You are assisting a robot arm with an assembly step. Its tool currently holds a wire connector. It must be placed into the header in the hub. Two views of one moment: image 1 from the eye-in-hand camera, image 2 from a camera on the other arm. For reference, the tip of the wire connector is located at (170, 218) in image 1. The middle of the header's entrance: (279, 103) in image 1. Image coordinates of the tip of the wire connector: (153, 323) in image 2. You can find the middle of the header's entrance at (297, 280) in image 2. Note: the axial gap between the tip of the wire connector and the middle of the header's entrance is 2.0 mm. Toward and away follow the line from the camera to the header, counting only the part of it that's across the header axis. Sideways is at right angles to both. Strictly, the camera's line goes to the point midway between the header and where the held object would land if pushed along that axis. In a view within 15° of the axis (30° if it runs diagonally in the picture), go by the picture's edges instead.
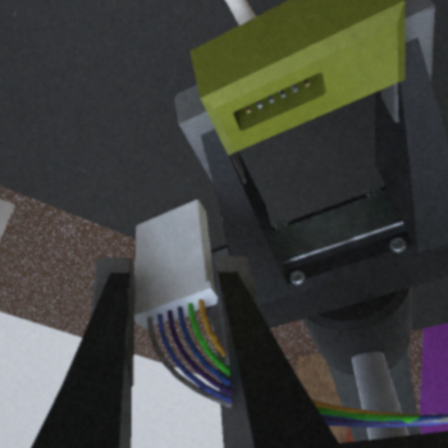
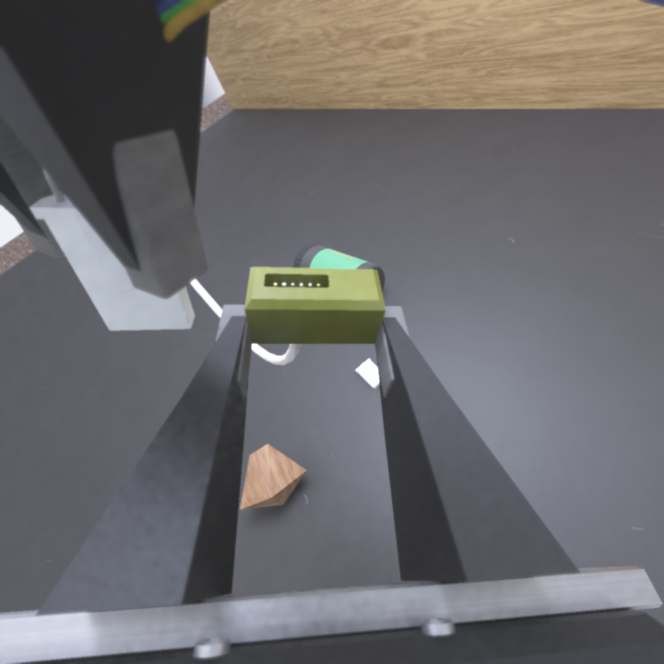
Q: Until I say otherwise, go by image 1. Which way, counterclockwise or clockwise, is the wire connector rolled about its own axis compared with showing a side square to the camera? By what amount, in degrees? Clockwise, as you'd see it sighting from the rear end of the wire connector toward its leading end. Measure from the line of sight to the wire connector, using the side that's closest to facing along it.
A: 27° counterclockwise

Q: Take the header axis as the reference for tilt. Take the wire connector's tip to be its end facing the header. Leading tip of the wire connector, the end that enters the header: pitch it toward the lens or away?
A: Toward the lens
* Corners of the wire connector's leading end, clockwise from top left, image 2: (117, 317), (195, 315), (191, 329), (109, 331)

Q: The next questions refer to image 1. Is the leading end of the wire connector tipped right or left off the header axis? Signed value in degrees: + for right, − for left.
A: +2

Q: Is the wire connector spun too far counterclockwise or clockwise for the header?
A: Counterclockwise

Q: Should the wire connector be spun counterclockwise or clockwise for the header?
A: Clockwise
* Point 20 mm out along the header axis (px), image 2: (296, 218)
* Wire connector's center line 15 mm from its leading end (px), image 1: (172, 262)
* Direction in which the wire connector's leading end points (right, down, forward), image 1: [-0.06, -0.79, 0.61]
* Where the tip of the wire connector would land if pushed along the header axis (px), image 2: (157, 328)
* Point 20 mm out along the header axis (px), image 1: (304, 174)

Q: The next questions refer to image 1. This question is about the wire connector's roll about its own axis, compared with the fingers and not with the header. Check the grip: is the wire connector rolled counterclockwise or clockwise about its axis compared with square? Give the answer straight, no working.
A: Counterclockwise
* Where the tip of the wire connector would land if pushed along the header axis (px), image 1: (169, 212)
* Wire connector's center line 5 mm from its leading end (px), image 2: (146, 307)

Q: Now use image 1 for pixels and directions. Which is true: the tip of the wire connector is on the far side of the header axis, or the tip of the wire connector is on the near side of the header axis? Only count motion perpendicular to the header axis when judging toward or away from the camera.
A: Far side

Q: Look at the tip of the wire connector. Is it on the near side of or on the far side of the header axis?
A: Far side
